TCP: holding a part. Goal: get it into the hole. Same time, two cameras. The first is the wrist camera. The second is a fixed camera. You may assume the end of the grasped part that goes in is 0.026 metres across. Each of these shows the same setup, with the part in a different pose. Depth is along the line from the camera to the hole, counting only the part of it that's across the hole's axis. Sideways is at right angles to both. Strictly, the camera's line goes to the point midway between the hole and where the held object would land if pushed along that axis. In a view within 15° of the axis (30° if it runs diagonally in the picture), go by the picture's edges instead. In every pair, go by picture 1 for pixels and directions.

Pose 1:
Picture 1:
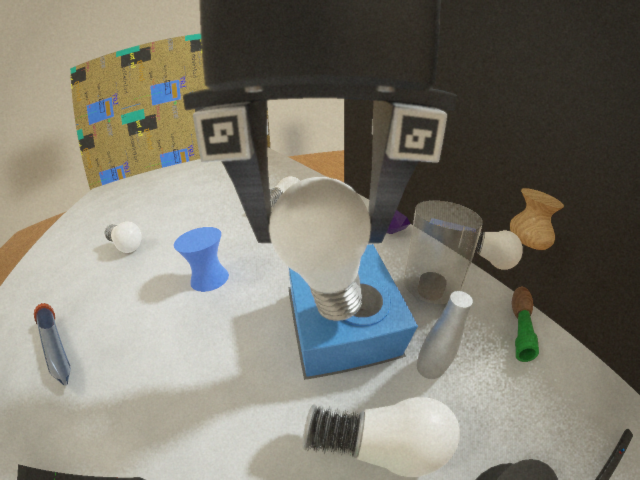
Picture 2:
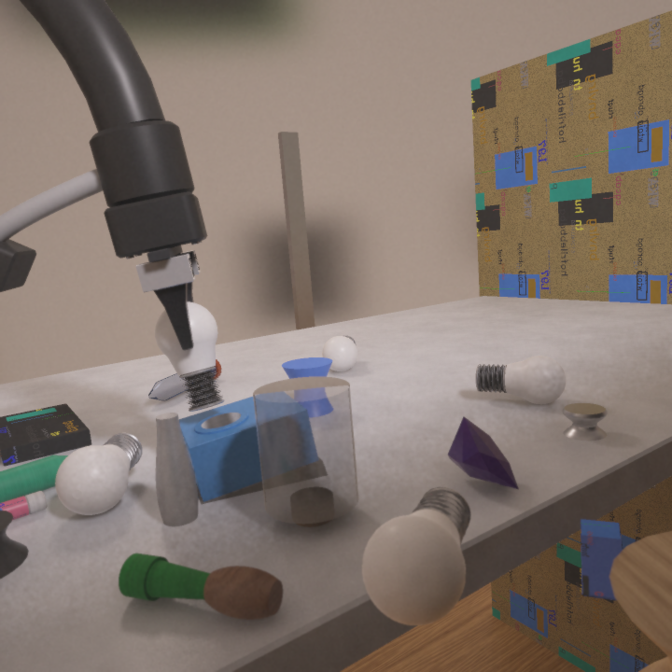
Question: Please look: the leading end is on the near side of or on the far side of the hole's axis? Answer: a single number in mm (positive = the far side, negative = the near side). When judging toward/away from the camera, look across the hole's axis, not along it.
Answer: -10.8
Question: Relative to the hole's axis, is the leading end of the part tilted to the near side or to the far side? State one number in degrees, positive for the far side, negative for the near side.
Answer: 4
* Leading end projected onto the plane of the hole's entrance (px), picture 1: (339, 311)

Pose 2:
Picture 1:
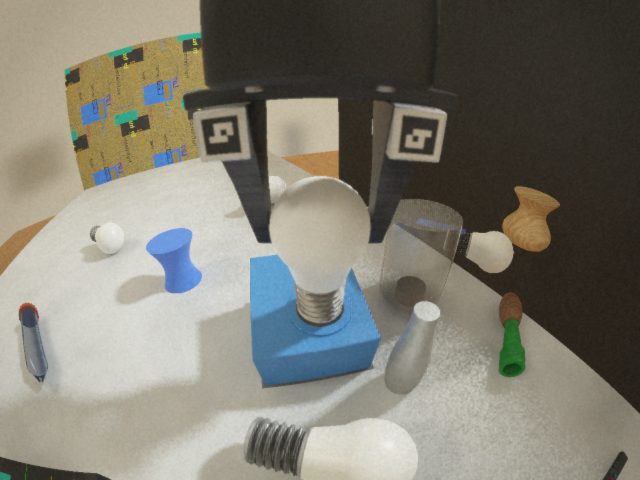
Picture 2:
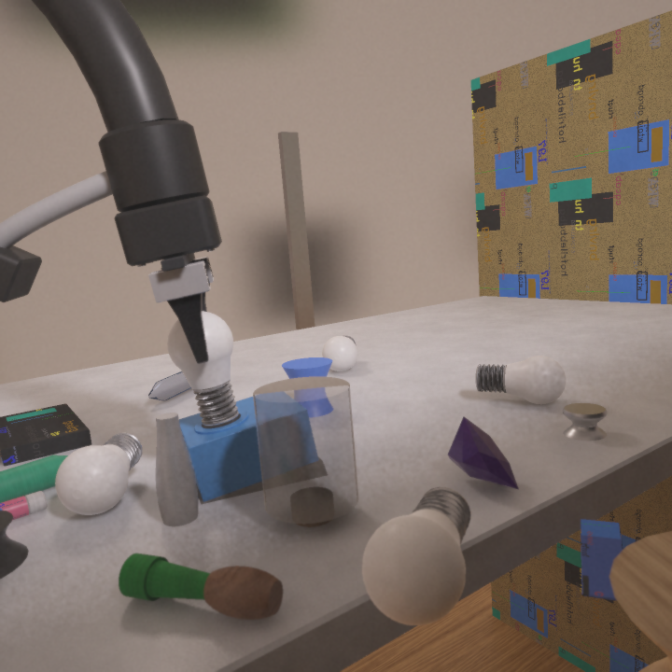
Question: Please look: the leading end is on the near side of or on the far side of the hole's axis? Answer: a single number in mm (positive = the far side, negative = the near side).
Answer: 0.0
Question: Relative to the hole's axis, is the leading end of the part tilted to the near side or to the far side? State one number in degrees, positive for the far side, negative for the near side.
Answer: 0
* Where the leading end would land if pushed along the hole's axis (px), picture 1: (320, 306)

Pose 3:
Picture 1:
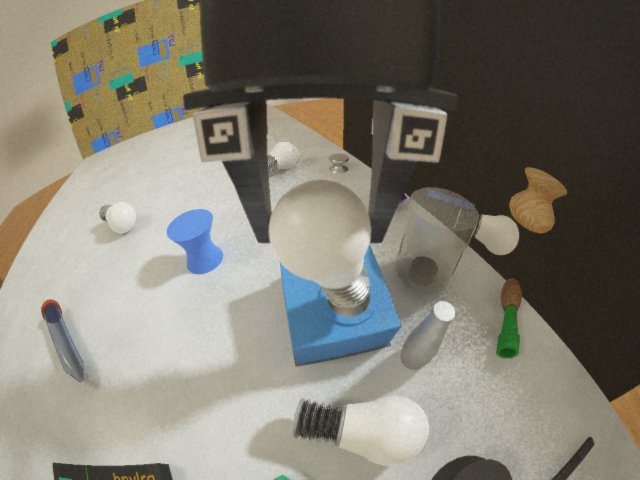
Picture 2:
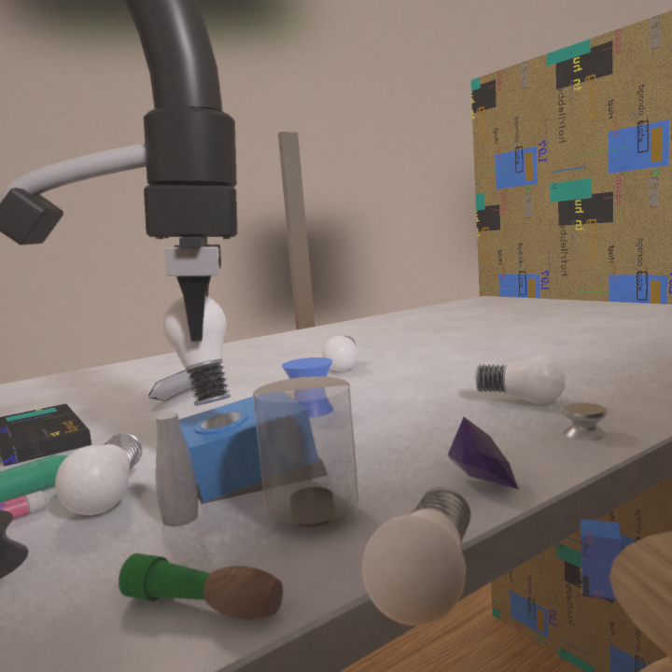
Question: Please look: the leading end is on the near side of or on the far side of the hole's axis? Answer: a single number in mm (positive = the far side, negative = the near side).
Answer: -2.4
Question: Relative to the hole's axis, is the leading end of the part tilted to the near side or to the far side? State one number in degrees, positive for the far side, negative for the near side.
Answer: 5
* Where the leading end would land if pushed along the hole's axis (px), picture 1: (346, 300)

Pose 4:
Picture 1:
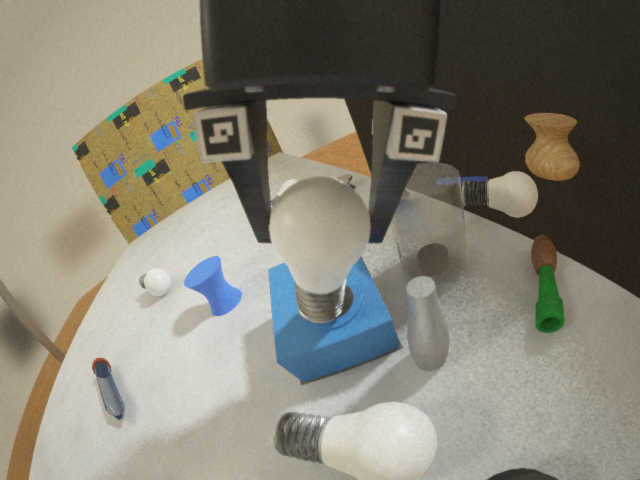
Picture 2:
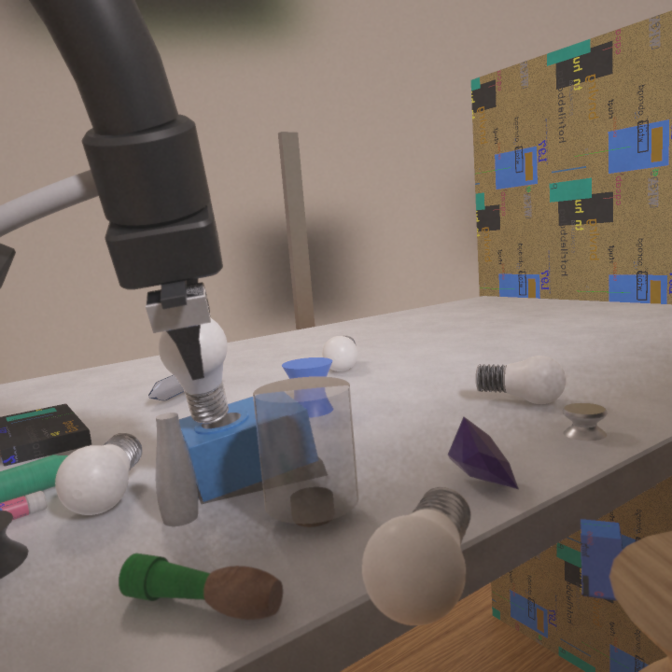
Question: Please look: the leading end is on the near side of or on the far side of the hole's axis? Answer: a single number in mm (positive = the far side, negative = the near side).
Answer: -3.6
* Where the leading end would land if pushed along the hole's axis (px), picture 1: (323, 311)
